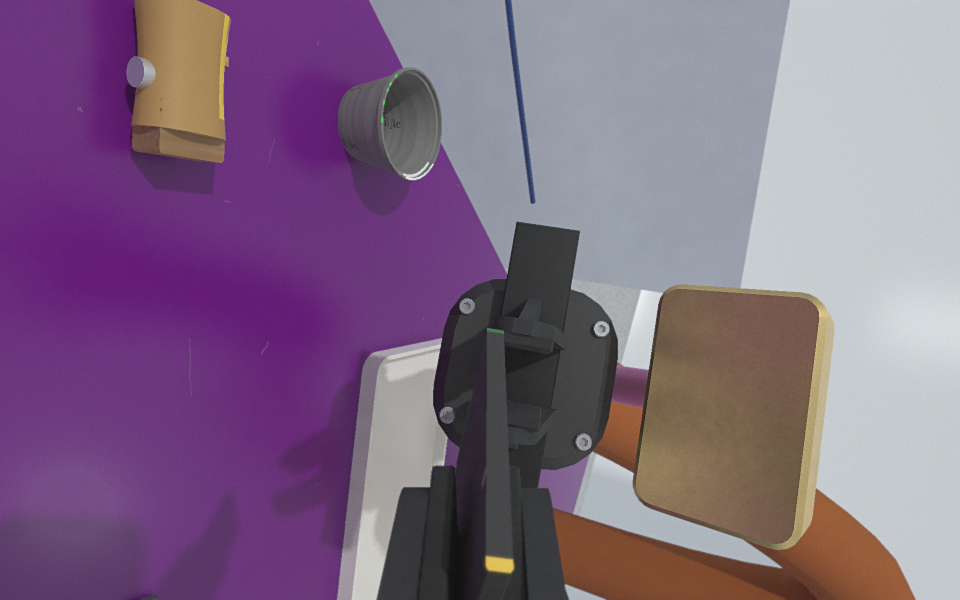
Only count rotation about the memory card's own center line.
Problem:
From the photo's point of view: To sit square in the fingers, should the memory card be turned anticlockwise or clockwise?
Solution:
Anticlockwise
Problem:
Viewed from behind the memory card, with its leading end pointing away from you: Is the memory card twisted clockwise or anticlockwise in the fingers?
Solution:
Clockwise
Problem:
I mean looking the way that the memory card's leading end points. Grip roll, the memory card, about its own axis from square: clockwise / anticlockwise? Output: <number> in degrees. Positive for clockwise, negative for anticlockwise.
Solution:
+11
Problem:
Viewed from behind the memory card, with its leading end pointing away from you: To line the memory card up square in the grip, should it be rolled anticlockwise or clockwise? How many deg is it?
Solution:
11° anticlockwise
